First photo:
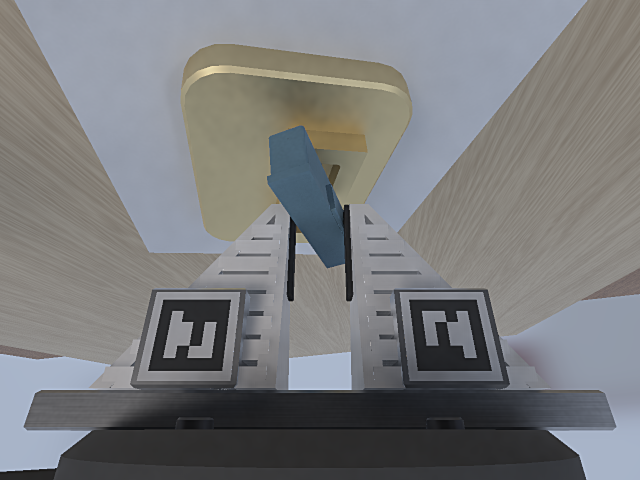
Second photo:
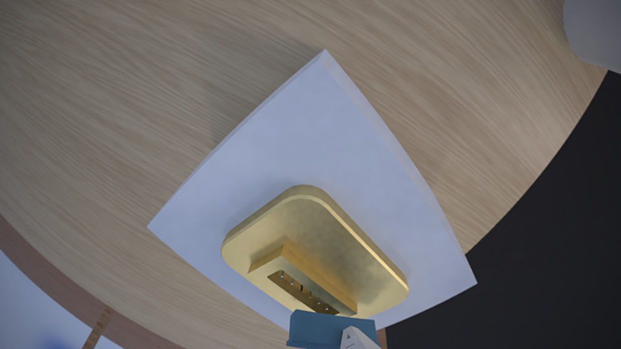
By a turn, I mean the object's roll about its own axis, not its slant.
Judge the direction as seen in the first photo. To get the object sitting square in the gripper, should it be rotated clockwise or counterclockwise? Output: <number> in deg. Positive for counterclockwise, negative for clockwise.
-18
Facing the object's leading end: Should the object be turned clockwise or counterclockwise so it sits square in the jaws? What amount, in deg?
counterclockwise, 18°
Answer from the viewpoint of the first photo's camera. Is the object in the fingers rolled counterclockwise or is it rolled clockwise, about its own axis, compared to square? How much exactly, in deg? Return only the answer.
counterclockwise, 18°
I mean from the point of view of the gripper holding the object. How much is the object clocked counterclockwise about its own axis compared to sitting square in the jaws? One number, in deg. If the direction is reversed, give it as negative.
18
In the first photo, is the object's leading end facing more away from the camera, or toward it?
away
